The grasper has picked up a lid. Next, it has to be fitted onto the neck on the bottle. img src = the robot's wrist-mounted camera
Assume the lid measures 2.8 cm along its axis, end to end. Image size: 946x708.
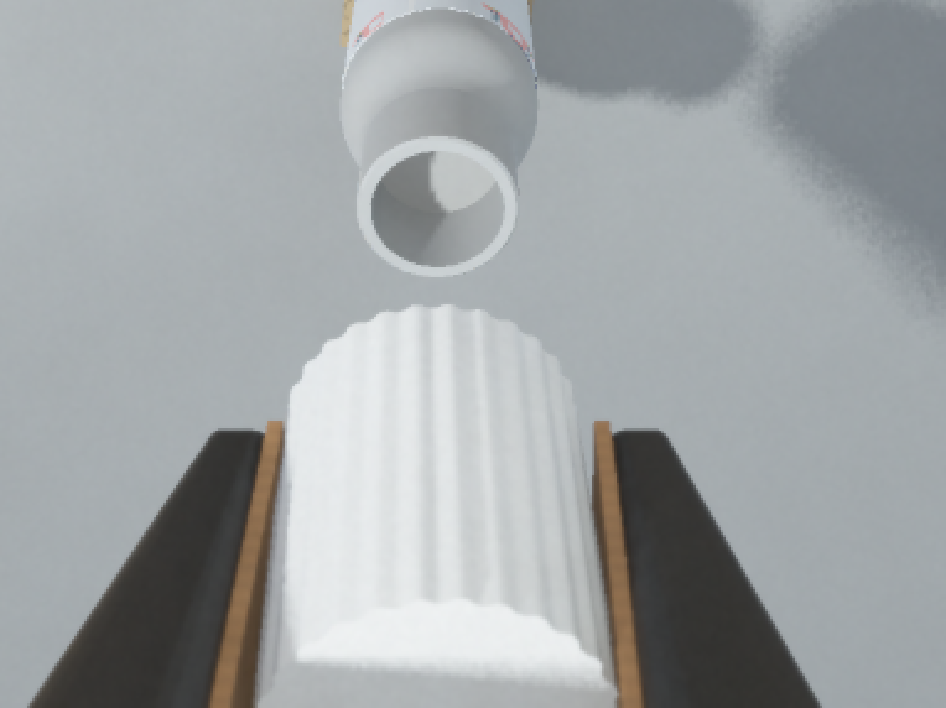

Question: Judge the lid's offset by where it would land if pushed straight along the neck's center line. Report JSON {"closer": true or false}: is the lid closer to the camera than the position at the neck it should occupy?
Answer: {"closer": true}
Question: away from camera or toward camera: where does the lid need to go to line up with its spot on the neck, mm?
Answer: away from camera, 5.6 mm
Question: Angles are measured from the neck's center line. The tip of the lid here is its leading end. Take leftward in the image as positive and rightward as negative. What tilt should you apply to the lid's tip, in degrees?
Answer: -2°
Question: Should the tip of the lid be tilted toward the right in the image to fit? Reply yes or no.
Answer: yes
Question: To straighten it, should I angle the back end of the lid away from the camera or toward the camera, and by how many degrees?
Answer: Toward the camera, 2 degrees
